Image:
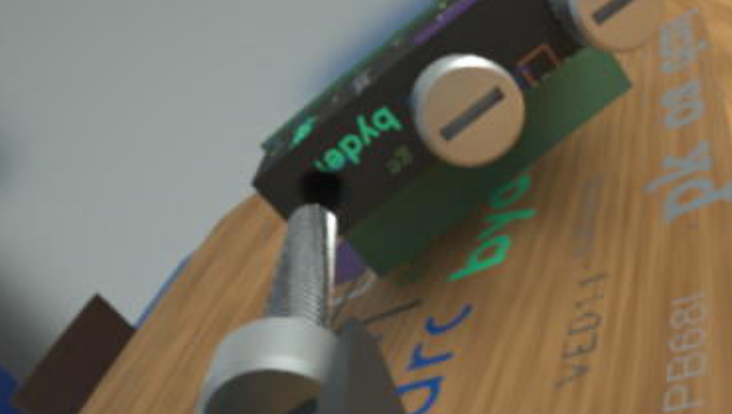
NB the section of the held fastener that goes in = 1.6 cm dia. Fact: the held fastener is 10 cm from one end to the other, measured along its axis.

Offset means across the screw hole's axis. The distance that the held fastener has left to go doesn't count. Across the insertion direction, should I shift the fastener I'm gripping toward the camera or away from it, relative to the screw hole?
I should shift it toward the camera.
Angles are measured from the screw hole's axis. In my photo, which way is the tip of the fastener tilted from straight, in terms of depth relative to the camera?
Toward the camera
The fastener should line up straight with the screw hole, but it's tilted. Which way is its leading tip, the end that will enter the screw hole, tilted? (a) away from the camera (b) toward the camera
b
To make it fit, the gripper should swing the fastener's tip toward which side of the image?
Left
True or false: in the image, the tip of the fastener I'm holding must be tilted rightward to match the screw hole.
False
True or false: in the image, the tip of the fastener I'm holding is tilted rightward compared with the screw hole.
True
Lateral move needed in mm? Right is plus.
2.3 mm
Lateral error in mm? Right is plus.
-2.3 mm
